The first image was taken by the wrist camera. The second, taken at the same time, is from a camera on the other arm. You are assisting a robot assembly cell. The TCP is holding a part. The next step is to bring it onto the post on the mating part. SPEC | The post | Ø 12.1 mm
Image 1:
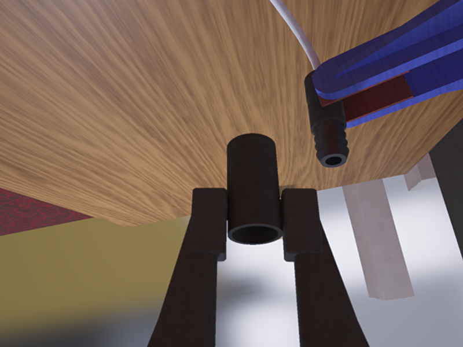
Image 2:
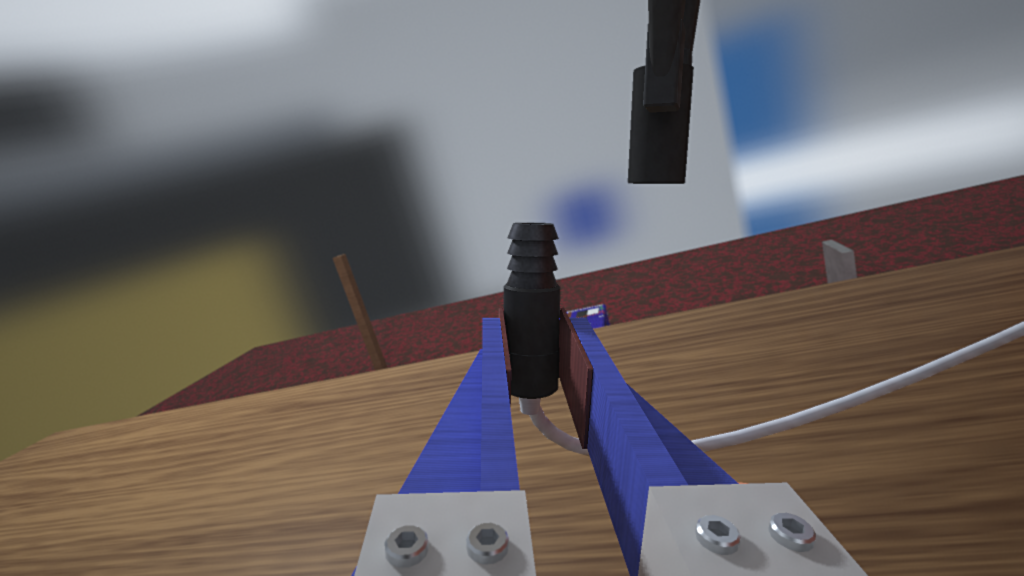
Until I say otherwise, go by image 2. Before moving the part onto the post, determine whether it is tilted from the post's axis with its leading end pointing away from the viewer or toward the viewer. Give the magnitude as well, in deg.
away, 0.6°
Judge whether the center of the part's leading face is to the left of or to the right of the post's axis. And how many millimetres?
right, 30 mm
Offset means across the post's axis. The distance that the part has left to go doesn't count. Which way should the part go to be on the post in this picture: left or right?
left
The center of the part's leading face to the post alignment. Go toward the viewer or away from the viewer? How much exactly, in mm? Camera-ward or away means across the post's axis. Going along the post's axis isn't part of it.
toward, 25 mm
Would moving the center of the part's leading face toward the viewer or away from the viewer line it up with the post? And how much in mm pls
toward, 25 mm
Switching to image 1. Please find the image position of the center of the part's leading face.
[251, 147]
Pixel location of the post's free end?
[333, 160]
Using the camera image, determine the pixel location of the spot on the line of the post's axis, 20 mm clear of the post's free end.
[341, 210]
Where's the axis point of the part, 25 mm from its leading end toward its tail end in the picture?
[254, 223]
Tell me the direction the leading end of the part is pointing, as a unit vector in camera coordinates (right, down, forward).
[-0.01, -0.86, 0.51]
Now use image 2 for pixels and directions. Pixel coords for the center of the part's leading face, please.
[655, 183]
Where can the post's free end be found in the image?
[533, 223]
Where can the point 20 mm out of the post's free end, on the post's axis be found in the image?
[534, 133]
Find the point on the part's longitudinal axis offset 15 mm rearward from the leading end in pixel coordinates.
[659, 125]
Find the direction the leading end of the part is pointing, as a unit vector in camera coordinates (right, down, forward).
[-0.01, 0.98, 0.20]
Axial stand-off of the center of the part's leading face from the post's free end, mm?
10 mm
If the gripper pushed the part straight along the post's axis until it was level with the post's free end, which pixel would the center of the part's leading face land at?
[653, 220]
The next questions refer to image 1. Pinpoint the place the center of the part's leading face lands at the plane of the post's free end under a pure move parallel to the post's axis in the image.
[250, 121]
